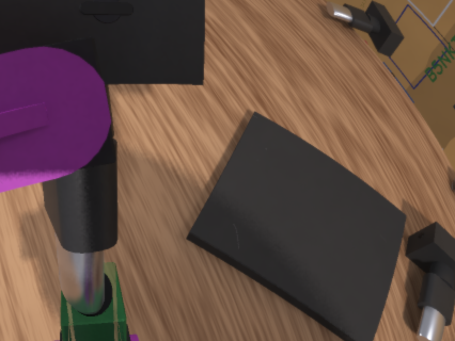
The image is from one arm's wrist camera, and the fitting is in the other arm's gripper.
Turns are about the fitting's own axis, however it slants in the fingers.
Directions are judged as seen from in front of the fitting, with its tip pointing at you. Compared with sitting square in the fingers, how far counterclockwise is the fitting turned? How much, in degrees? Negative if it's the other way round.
-13

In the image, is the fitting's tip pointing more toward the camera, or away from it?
Away
